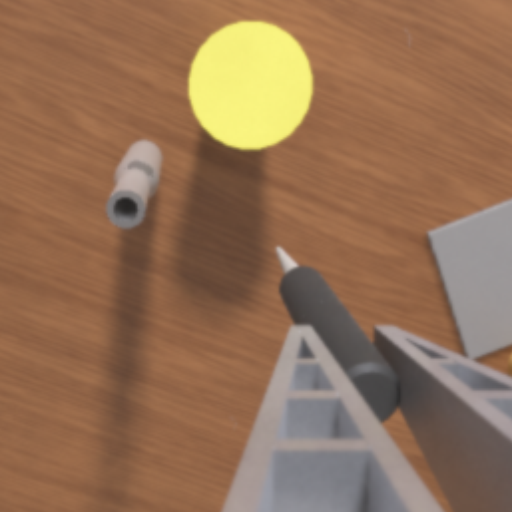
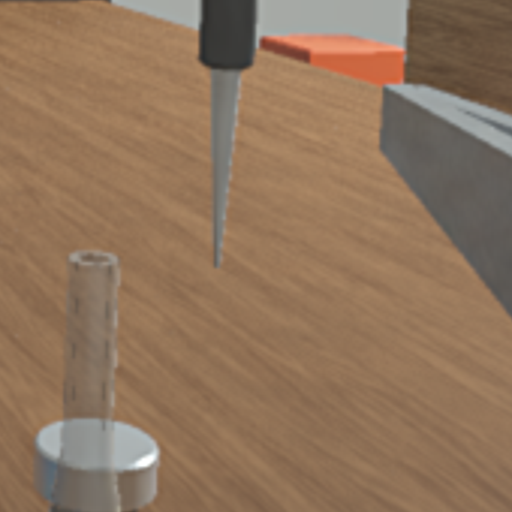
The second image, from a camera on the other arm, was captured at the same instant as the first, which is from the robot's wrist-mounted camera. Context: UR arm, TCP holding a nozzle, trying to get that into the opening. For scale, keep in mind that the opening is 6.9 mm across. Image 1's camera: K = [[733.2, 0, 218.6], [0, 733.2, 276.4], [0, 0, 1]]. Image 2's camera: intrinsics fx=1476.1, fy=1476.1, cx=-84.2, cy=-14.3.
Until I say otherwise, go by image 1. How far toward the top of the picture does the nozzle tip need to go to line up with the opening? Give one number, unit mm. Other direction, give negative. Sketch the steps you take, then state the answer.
Tip at (277, 249), opening at (125, 209)
Gap along the axis ≈ 10.4 mm
Pushed straight in, it lands at (273, 240)
Its miss has a component of 33.5 px toward the bottom of the picture
Scale that way ≈ 3.43 px/mm
Offset = 33.5 / 3.43 = 9.8 mm
=> 9.8
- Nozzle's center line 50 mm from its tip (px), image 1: (310, 302)
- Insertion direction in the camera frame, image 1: [-0.06, -0.26, 0.96]
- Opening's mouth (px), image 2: (93, 258)
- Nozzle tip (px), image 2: (216, 267)
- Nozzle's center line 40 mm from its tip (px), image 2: (226, 57)
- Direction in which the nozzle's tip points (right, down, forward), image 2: [-0.02, 0.99, 0.11]
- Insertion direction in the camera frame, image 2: [-0.02, 0.99, 0.11]
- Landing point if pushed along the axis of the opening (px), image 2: (214, 320)
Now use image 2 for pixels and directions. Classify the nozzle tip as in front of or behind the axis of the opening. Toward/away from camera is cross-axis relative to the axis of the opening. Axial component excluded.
In front
